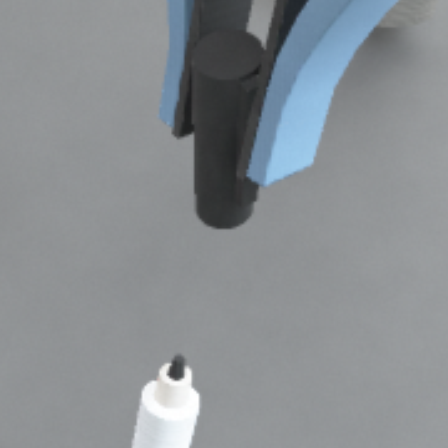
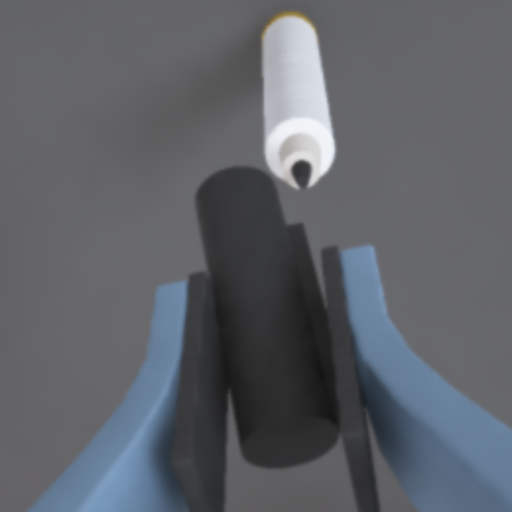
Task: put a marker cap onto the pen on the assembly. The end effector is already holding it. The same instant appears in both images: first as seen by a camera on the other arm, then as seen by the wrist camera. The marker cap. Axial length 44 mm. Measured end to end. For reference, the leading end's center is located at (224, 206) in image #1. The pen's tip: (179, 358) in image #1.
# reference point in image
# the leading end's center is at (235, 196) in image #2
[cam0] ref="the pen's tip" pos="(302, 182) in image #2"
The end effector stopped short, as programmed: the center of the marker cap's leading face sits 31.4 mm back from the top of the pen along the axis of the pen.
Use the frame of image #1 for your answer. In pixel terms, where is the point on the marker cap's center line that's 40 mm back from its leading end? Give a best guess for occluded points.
(227, 71)
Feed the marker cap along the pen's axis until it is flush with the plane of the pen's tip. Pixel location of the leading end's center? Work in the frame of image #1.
(200, 313)
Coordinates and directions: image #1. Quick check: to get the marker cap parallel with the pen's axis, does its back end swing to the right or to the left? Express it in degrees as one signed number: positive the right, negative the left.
7
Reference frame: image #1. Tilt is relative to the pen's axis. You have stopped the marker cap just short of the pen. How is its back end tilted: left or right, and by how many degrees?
Left, 7°
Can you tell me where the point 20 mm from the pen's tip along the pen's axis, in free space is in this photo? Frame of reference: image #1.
(193, 292)
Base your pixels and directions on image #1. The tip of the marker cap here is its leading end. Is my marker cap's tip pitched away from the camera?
Yes.
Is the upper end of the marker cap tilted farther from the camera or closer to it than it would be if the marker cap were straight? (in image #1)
closer
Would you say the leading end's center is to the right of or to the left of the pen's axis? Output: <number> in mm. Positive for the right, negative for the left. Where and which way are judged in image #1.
2.6
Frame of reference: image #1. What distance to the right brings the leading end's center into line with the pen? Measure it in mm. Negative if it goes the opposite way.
-2.6
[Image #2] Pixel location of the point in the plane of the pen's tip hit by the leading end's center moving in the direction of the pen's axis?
(238, 115)
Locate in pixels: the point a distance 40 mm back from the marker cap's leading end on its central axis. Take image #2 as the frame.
(284, 415)
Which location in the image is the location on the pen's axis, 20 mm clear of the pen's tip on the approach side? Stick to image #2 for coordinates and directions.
(307, 234)
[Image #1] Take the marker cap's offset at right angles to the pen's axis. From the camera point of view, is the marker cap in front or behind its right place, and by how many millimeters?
Behind, 17.5 mm
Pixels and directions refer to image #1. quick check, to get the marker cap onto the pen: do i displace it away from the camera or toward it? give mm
toward the camera, 17.5 mm
